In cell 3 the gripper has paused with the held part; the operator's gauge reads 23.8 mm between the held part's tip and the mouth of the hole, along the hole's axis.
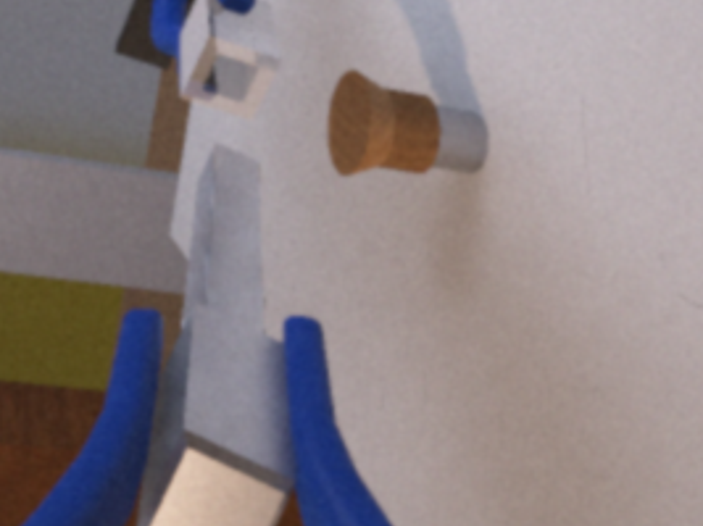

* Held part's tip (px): (227, 172)
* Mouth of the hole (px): (230, 78)
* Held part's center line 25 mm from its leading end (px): (225, 245)
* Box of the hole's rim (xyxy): [202, 54, 260, 103]
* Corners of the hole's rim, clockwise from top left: (218, 54), (260, 67), (242, 103), (202, 89)
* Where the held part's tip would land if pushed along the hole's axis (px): (221, 96)

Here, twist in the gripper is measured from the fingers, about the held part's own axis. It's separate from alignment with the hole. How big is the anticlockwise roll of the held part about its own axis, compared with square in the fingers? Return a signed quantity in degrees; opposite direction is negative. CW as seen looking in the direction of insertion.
-24

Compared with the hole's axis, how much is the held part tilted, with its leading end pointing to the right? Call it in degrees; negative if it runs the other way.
3

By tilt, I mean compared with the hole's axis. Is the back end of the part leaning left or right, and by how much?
Left, 3°

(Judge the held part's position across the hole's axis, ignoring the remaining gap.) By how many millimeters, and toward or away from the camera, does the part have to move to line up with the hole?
4.4 mm toward the camera.

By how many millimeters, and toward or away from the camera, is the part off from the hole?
4.4 mm away from the camera.

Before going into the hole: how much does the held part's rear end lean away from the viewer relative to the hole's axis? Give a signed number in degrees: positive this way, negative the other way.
-15

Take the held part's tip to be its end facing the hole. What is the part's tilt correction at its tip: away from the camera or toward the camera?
The tip needs 15° toward the camera.
